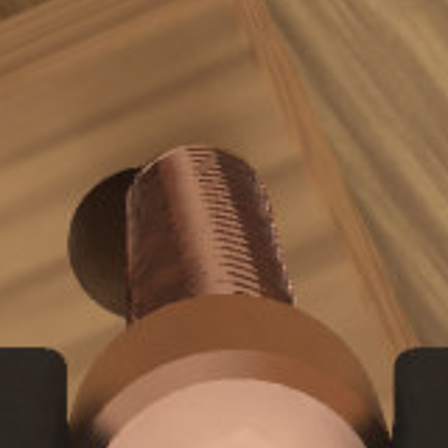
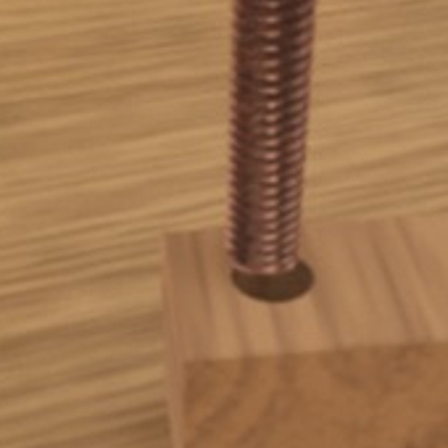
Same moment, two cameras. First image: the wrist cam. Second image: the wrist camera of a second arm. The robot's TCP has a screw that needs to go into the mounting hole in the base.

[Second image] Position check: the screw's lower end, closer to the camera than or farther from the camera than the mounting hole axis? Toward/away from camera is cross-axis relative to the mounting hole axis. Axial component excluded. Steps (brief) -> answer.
The second image: tip at (261, 256), mounting hole at (272, 276)
The first image: tip at (197, 211), mounting hole at (149, 244)
Let g be the gap along the axis, d the offset away from the second image's camera, and s the offset to the right in the second image
s ≈ -2.0 mm
In the second image it looks 3.0 mm out along the axis: 0.8 g + 0.6 d = 3.0
In the first image it looks 3.6 mm across the axis (right is positive): 0.95 d + 0.32 s = 3.6
Solving: g = 0.4 mm, d = 4.5 mm
So: farther

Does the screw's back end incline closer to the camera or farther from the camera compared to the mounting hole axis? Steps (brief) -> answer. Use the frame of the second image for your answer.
If it were straight, the screw would be seen about 54° from end-on
It's seen about 57° from end-on
Its back end leans 57 - 54 = 3° farther from the camera, so its tip points closer to the camera
So: farther

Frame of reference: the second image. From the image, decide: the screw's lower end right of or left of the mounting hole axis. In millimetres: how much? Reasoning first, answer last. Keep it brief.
Tip at (261, 256), mounting hole at (272, 276)
Gap along the axis ≈ 0.4 mm
Pushed straight in, it lands at (261, 259)
Its miss has a component of 12.3 px left
Scale that way ≈ 6.3 px/mm
Offset = 12.3 / 6.3 = 2.0 mm
So: 2.0 mm left
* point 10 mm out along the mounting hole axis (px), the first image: (144, 283)
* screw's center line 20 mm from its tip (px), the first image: (207, 287)
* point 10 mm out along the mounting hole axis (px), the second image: (276, 222)
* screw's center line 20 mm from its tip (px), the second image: (267, 139)
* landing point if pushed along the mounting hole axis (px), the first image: (197, 210)
